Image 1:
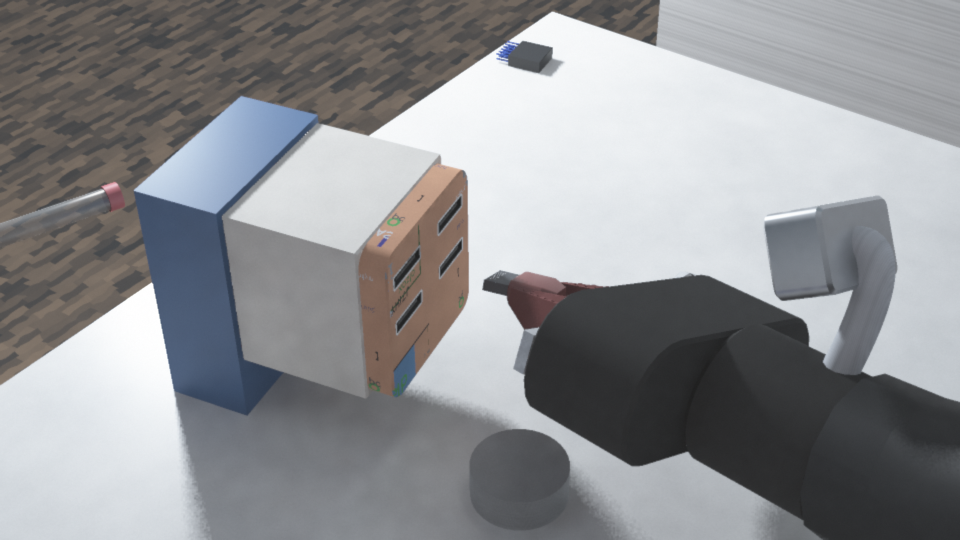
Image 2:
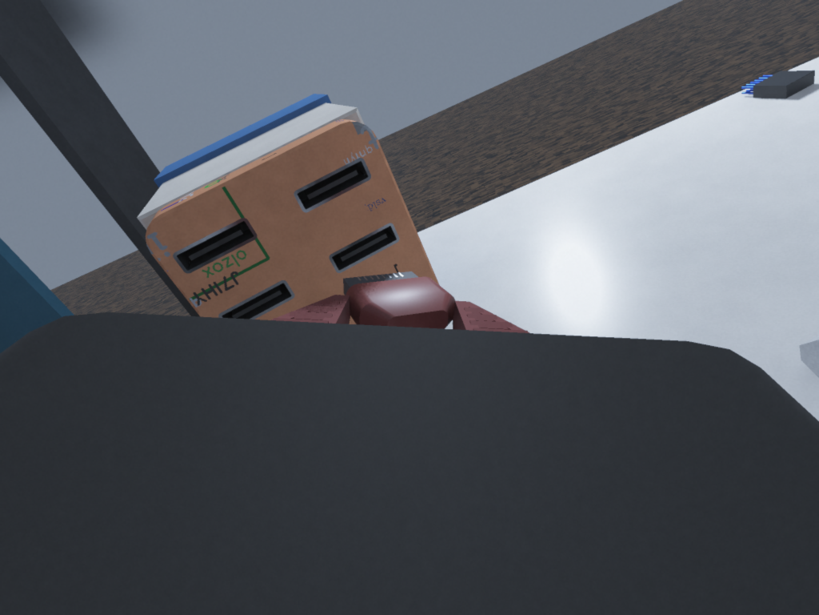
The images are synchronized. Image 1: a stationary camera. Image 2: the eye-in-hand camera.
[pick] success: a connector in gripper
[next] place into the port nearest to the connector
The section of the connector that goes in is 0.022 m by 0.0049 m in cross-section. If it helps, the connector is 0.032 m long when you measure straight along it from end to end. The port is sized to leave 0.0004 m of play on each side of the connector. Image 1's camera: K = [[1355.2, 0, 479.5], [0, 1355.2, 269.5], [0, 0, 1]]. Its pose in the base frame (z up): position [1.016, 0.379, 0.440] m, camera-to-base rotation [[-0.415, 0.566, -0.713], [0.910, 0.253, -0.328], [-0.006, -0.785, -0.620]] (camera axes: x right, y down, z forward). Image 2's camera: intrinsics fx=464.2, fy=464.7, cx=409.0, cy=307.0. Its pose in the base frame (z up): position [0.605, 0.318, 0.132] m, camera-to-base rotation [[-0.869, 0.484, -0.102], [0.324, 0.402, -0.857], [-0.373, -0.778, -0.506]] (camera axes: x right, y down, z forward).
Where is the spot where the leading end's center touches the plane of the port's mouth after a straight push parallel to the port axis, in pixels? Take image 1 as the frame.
[448, 268]
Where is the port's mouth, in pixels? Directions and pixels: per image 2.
[364, 248]
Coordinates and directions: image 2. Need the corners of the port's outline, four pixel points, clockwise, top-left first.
[331, 256], [390, 225], [396, 239], [339, 270]
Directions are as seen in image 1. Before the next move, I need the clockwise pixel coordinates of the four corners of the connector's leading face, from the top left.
[483, 279], [499, 269], [498, 280], [481, 290]
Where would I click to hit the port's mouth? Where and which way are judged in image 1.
[451, 257]
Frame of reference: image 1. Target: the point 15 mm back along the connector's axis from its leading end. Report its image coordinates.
[523, 287]
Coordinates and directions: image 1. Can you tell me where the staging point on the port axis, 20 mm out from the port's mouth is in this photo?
[492, 269]
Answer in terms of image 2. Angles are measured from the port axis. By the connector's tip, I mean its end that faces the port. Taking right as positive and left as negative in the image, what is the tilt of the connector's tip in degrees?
-3°
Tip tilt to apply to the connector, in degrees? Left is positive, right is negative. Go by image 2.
-3°
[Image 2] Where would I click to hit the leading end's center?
[378, 281]
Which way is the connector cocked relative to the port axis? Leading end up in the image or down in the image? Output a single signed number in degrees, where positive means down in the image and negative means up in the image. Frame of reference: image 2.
+1
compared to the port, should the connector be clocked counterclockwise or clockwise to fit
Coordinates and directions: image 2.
counterclockwise
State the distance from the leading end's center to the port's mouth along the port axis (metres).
0.0205 m
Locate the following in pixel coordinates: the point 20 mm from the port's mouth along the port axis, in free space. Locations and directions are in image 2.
[380, 267]
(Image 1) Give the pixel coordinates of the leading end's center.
[490, 279]
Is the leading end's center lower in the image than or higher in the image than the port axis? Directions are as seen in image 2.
lower
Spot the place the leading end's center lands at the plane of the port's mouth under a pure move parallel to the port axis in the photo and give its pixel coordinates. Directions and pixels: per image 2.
[362, 260]
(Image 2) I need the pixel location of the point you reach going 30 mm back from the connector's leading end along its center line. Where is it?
[415, 321]
